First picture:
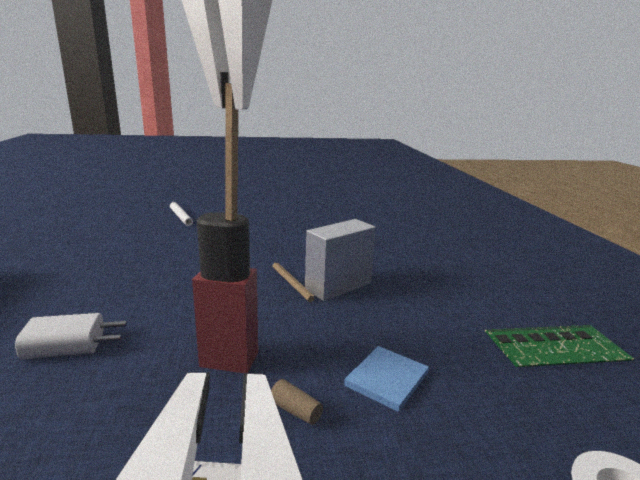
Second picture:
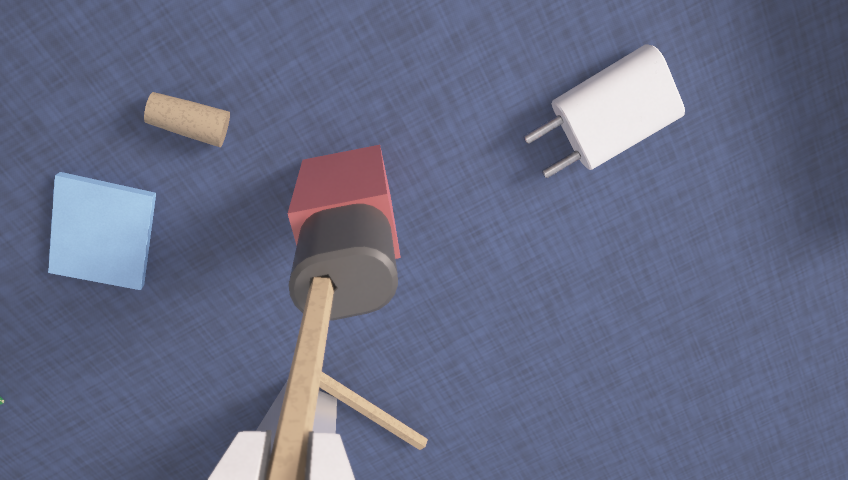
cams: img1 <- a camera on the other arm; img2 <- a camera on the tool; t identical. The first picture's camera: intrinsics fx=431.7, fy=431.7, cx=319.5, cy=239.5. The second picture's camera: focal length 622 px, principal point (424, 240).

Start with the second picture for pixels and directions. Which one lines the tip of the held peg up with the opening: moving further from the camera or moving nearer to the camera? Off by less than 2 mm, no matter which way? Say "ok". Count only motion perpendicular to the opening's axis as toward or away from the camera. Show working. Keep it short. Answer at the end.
The second picture: tip at (321, 287), opening at (322, 286)
The first picture: tip at (231, 218), opening at (231, 219)
Let g be the gap along the axis, d the offset away from the second picture's camera, and s the offset to the right in the second picture
s ≈ -0.2 mm
In the second picture it looks 0.1 mm out along the axis: 0.46 g + 0.89 d = 0.1
In the first picture it looks 0.3 mm out along the axis: 0.95 g + 0.24 d + 0.2 s = 0.3
Solving: g = 0.4 mm, d = -0.1 mm
So: ok
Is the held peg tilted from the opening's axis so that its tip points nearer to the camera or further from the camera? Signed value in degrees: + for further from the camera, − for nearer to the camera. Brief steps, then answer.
If it were straight, the held peg would be seen about 28° from end-on
It's seen about 29° from end-on
Its rear end leans 29 - 28 = 1° further from the camera, so its tip points nearer to the camera
So: -1
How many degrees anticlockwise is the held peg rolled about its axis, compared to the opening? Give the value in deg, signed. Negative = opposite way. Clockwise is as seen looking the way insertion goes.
-17
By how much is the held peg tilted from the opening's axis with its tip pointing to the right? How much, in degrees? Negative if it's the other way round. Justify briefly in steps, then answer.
Tip at (321, 287)
50 mm back along its center line: (301, 392)
If it were straight, that would be at (310, 389)
The difference has a component of 9.1 px to the left
At about 4.51 px/mm, that's 9.1 / 4.51 = 2.0 mm
Its rear end leans asin(2.0 / 50) = 2° that way, so its tip points to the right
So: +2
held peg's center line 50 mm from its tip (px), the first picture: (231, 138)
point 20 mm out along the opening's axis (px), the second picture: (318, 321)
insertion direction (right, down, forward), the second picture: [-0.10, -0.39, 0.91]
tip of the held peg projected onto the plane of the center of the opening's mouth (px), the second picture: (321, 286)
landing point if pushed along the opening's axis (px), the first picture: (231, 219)
